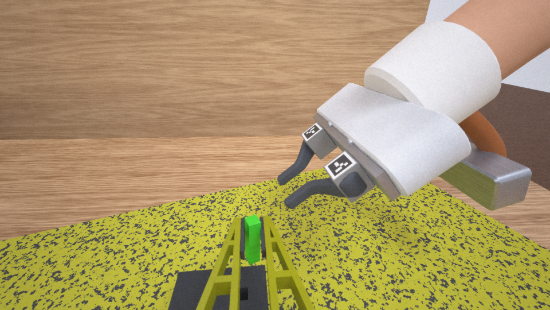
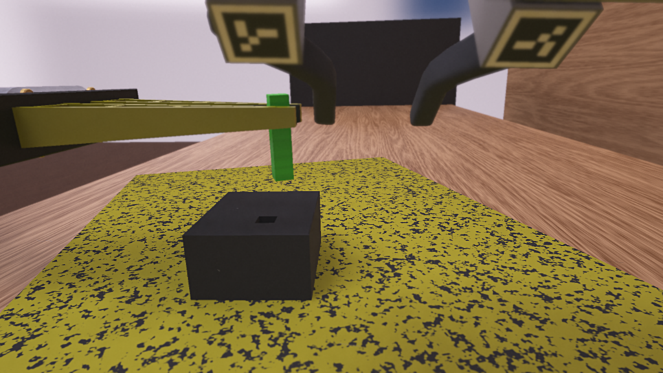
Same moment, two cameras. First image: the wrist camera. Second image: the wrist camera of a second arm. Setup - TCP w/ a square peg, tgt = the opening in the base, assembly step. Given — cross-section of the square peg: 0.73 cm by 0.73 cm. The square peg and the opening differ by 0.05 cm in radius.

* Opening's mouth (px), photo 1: (241, 293)
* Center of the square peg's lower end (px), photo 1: (252, 258)
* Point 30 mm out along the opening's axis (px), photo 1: (238, 262)
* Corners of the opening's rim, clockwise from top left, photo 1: (235, 288), (248, 287), (248, 299), (234, 301)
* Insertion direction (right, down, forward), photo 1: [0.00, 0.89, 0.46]
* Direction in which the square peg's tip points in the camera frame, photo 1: [-0.04, 0.89, 0.45]
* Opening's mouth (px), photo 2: (266, 219)
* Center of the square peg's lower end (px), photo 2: (282, 178)
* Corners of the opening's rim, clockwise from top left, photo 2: (258, 216), (277, 216), (274, 222), (254, 223)
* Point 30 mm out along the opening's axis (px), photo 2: (261, 151)
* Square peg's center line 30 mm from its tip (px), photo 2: (277, 101)
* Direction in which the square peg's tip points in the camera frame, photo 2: [0.03, 0.95, 0.30]
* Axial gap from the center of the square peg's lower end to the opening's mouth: 0.0203 m
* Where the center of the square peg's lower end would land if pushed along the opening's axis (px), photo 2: (285, 226)
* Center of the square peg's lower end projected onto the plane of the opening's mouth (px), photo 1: (253, 278)
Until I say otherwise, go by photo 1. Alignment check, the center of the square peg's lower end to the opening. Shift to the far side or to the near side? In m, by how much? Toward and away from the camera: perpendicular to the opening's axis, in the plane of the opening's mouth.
Near side, 0.0091 m
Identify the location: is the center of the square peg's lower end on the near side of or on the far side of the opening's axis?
Far side
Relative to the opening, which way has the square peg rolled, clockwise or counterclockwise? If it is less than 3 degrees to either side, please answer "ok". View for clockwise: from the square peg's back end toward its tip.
Counterclockwise
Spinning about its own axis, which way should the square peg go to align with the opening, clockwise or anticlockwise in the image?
It should go clockwise.
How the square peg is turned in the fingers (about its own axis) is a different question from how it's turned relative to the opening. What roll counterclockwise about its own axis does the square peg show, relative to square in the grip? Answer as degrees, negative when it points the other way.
20.6
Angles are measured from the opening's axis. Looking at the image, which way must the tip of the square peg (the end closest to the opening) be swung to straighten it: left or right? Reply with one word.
right
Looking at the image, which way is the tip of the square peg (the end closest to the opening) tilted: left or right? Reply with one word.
left
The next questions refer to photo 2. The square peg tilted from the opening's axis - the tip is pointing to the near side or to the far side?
Far side
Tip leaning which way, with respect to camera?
Away from the camera.
